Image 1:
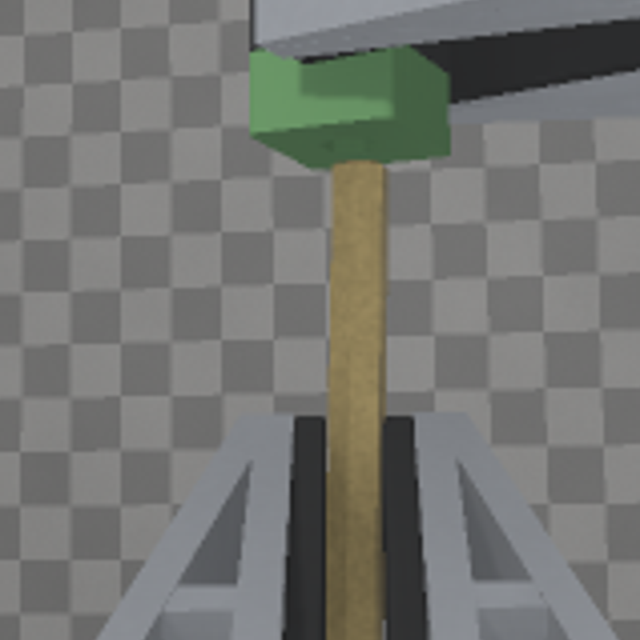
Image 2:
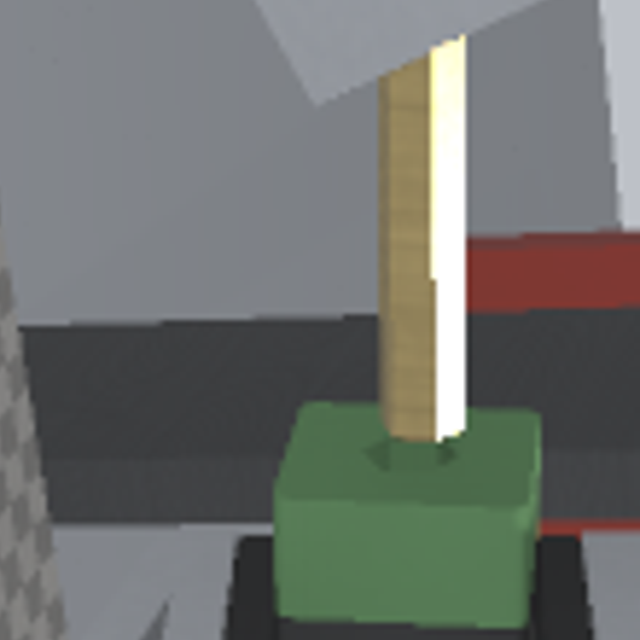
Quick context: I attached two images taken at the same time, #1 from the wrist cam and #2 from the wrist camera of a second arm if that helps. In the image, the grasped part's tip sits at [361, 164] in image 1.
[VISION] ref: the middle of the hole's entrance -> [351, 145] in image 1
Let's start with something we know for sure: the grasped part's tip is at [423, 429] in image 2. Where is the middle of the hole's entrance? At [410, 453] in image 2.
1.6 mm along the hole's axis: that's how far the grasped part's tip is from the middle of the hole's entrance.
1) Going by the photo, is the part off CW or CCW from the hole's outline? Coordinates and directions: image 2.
It's off 9° CW.
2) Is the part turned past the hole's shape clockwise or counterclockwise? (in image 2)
clockwise
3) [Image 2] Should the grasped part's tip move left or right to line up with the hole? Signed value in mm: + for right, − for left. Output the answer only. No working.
-1
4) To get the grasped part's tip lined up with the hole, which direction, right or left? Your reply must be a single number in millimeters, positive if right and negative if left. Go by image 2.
-1
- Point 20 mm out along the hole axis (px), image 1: [352, 452]
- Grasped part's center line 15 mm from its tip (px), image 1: [357, 396]
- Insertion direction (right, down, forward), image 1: [-0.01, -0.97, 0.25]
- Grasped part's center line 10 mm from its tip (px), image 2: [421, 204]
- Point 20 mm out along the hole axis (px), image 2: [412, 2]
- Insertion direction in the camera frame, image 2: [0.00, 0.95, 0.32]
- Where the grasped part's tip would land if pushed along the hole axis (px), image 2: [423, 463]
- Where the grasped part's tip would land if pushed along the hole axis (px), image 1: [360, 141]
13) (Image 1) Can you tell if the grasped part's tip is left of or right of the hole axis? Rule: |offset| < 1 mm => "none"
none
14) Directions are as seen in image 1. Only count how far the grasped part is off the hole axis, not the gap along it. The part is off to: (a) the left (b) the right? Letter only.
b
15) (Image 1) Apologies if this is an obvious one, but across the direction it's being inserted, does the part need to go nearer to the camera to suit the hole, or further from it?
further
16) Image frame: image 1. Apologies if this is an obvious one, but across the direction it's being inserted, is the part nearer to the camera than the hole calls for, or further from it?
nearer
